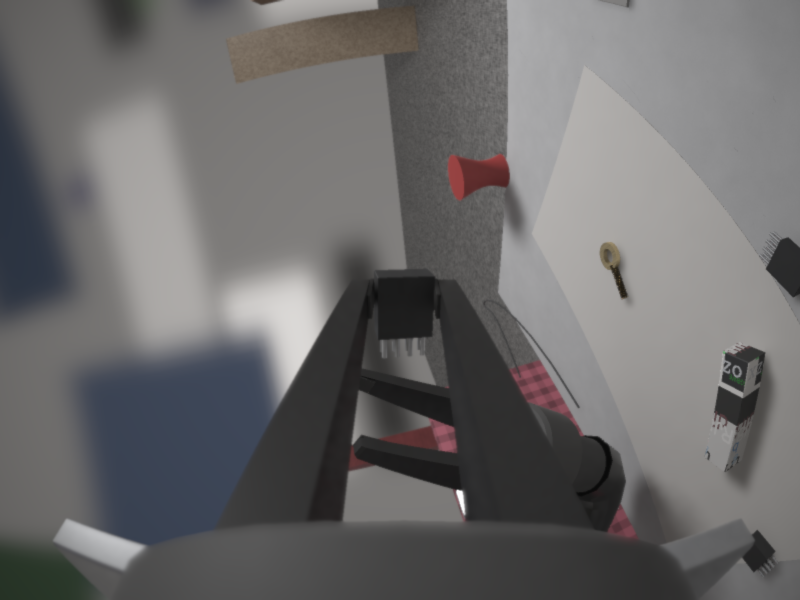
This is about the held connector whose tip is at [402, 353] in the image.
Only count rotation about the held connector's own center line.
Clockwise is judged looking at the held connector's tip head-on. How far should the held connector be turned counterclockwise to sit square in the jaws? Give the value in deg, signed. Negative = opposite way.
11
